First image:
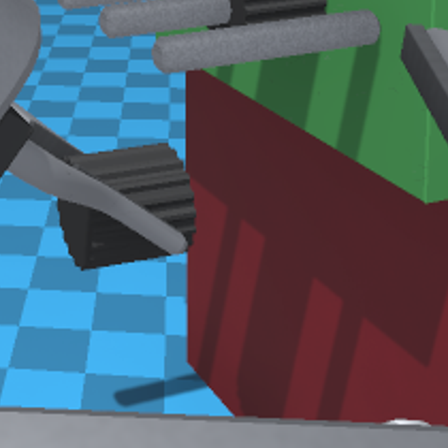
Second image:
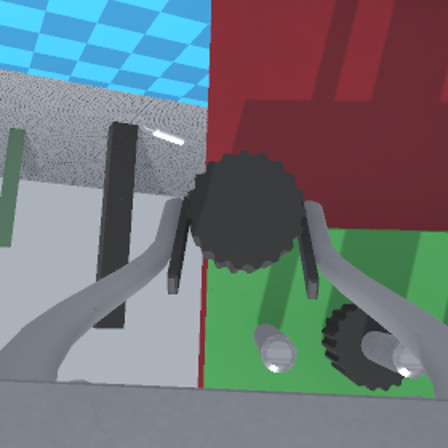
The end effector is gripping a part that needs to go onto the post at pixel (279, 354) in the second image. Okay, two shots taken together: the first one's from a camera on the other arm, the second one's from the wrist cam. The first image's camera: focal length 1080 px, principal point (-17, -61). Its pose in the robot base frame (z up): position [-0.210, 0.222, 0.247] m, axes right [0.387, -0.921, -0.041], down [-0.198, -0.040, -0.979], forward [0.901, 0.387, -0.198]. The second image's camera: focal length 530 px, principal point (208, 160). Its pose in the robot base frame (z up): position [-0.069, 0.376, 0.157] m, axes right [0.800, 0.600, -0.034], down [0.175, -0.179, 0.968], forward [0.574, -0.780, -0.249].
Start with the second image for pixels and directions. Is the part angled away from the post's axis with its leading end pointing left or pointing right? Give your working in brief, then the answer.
Leading end at (240, 223)
20 mm back along its center line: (245, 211)
If it were straight, that would be at (241, 210)
The difference has a component of 4.0 px right
At about 4.69 px/mm, that's 4.0 / 4.69 = 0.9 mm
Its rear end leans asin(0.9 / 20) = 3° that way, so its leading end points left
Answer: left
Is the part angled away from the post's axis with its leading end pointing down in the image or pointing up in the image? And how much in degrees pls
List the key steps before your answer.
Leading end at (240, 223)
20 mm back along its center line: (245, 211)
If it were straight, that would be at (241, 210)
The difference has a component of 0.3 px down in the image
At about 4.65 px/mm, that's 0.3 / 4.65 = 0.1 mm
Its rear end leans asin(0.1 / 20) = 0° that way
Answer: 0°
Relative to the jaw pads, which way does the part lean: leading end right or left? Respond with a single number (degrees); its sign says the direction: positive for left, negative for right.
2
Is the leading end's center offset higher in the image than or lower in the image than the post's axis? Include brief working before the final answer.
Leading end at (240, 223), post at (279, 354)
Gap along the axis ≈ 1.3 mm
Pushed straight on, it lands at (240, 224)
Its miss has a component of 130.0 px up in the image
Scale that way ≈ 4.2 px/mm
Offset = 130.0 / 4.2 = 31.0 mm
Answer: higher
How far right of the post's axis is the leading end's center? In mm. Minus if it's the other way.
-8.7
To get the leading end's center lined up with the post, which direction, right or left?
right
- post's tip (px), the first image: (157, 56)
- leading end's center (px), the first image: (172, 197)
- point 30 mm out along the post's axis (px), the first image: (35, 73)
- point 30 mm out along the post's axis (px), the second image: (292, 371)
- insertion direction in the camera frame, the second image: [0.05, 0.25, 0.97]
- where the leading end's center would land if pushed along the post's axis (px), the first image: (177, 196)
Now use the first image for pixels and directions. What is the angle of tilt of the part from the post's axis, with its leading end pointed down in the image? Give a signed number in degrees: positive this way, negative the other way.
1
